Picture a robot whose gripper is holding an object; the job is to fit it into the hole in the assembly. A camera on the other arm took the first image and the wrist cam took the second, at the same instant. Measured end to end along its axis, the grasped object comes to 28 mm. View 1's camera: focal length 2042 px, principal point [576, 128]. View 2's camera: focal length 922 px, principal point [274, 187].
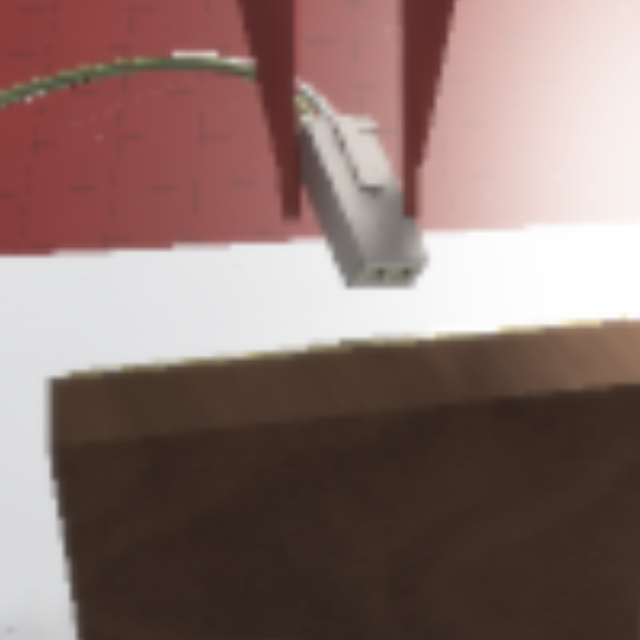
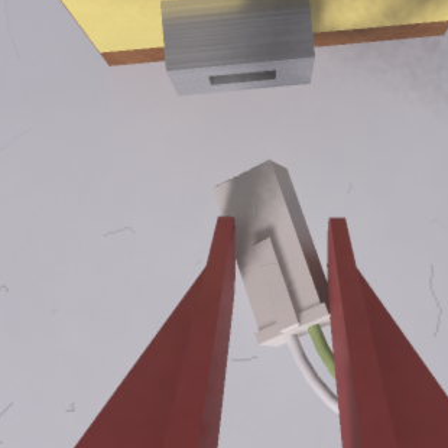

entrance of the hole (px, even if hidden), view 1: [404, 388]
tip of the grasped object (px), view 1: [389, 275]
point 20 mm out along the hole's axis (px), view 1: [387, 295]
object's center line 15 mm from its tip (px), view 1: [355, 197]
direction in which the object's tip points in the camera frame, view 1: [0.39, 0.73, -0.56]
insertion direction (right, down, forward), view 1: [0.20, 0.58, -0.79]
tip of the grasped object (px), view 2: [249, 177]
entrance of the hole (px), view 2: [242, 77]
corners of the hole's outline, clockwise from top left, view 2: [208, 76], [275, 70], [275, 79], [211, 85]
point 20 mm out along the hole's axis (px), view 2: [253, 188]
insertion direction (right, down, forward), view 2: [-0.09, -0.99, 0.11]
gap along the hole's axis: 18.5 mm
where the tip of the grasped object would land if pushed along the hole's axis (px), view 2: [240, 71]
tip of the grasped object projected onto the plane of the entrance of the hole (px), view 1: [406, 360]

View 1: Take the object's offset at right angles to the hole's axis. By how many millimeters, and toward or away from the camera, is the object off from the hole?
5.1 mm toward the camera.

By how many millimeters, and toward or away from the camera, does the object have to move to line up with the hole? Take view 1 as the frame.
5.1 mm away from the camera.

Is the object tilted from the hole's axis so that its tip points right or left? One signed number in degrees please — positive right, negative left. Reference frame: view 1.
11

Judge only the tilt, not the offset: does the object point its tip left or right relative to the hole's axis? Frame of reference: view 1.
right

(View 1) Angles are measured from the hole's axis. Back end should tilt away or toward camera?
away

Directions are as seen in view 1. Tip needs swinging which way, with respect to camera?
Toward the camera.

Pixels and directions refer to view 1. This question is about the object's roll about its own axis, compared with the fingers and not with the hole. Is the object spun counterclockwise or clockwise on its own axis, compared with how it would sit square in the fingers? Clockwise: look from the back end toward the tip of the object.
counterclockwise

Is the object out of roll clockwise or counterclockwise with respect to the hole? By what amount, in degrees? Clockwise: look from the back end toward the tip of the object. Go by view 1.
23° counterclockwise

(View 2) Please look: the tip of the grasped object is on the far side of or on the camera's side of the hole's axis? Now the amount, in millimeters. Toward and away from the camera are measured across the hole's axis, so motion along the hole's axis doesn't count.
5.2 mm to the camera's side

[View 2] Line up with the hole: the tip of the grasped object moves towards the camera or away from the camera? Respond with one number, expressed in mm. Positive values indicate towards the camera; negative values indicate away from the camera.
-5.2
